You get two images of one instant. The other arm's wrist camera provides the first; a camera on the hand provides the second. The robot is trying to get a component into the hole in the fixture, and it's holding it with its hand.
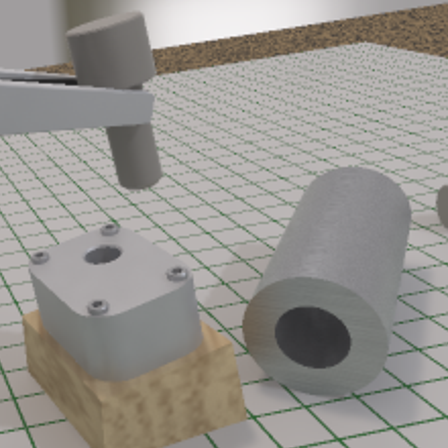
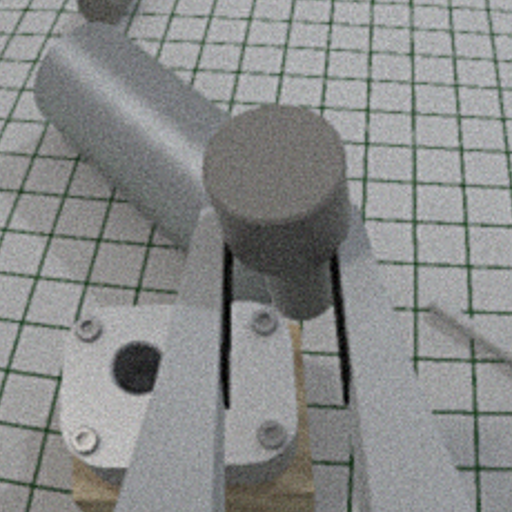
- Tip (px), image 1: [142, 184]
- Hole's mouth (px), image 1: [102, 253]
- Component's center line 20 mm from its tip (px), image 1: [123, 108]
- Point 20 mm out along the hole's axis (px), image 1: [89, 195]
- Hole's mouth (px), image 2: [138, 367]
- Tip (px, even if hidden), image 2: [303, 294]
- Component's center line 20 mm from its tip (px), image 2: [290, 239]
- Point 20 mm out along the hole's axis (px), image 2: [119, 332]
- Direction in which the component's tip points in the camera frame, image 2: [0.05, 0.60, 0.79]
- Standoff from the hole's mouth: 33.8 mm
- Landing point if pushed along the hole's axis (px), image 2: [302, 361]
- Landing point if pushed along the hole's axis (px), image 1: [163, 299]
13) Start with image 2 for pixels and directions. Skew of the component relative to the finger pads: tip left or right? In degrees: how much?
6 degrees right
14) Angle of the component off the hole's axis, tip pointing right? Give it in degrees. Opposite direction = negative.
6
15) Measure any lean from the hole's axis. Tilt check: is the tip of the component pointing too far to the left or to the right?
right
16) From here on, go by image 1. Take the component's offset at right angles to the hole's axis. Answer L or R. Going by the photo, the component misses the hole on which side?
R
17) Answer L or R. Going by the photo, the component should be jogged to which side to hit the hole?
L
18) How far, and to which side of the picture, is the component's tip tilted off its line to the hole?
2° to the right
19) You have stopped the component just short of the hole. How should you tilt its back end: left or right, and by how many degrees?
Right, 2°
